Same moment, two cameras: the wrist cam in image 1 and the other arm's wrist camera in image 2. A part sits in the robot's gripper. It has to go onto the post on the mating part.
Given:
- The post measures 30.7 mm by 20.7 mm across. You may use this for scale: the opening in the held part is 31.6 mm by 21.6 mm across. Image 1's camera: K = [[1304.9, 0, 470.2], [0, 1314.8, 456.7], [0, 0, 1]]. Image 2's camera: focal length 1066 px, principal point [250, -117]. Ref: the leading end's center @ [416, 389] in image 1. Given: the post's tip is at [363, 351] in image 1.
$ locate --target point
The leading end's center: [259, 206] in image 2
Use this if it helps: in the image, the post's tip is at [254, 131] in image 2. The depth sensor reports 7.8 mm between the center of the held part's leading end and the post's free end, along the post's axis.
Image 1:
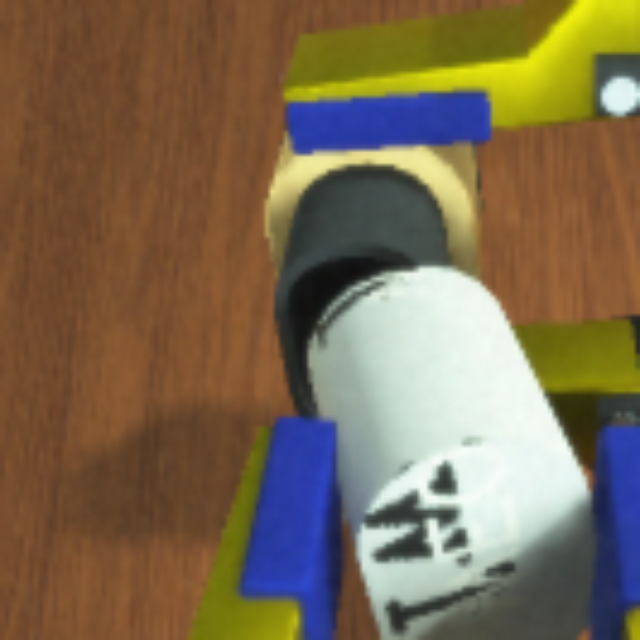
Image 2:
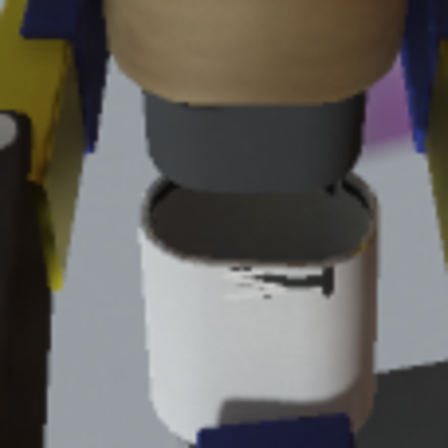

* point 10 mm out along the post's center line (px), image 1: [357, 399]
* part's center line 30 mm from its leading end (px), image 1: [478, 554]
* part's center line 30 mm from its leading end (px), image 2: [262, 367]
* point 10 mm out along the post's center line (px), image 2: [254, 176]
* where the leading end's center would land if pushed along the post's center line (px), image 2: [259, 171]
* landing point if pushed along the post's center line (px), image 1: [419, 352]
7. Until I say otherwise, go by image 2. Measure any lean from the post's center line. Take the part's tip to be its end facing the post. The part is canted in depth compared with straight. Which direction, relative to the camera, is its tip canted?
Away from the camera
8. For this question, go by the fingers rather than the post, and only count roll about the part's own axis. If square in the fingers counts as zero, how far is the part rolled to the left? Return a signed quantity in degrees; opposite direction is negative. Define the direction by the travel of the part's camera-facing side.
10
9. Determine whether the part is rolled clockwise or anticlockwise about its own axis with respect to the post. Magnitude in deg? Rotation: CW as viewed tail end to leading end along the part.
anticlockwise, 5°
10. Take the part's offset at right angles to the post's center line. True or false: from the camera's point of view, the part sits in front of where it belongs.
True
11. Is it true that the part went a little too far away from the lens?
No
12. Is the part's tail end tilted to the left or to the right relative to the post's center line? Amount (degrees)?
right, 1°
